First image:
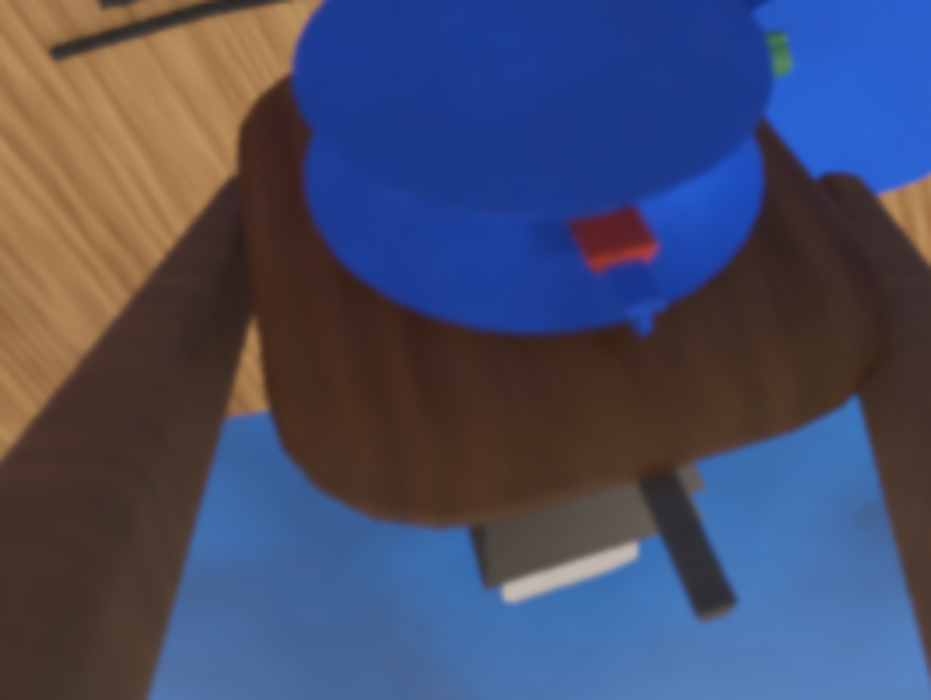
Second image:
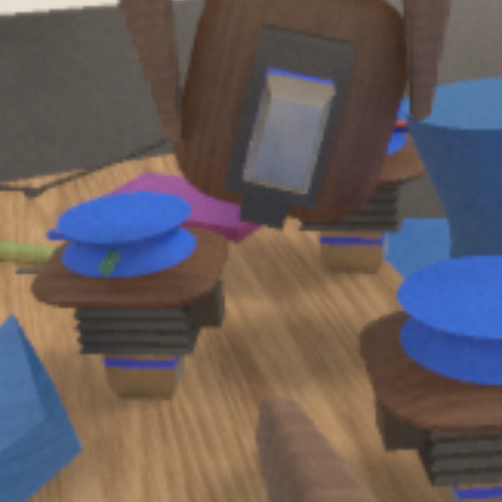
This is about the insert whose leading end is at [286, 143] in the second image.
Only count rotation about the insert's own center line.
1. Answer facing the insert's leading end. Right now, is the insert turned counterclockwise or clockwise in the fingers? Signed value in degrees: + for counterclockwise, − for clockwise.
-18

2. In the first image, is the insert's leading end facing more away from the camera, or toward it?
away

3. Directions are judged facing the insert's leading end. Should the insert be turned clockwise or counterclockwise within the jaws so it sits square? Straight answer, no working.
counterclockwise

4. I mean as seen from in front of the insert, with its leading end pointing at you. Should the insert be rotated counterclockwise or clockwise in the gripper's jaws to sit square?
counterclockwise
